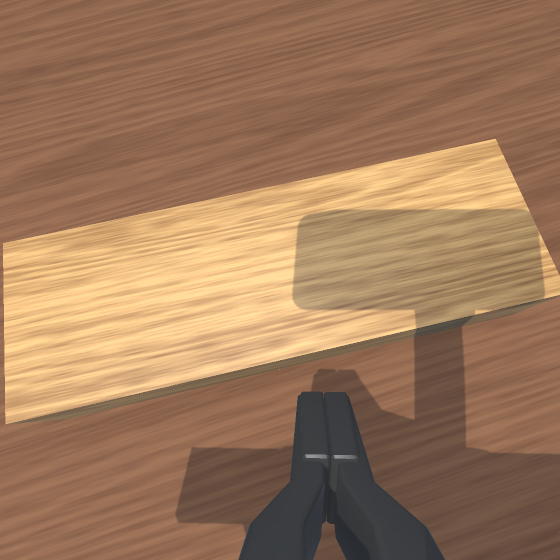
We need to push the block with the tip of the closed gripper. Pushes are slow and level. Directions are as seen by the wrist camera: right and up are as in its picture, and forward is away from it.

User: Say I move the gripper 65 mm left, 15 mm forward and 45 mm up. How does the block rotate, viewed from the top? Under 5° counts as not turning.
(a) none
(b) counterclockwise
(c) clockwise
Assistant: c

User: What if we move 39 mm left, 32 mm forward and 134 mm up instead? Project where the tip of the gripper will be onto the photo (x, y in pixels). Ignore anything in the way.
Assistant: (201, 13)

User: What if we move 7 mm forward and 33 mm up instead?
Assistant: (319, 302)
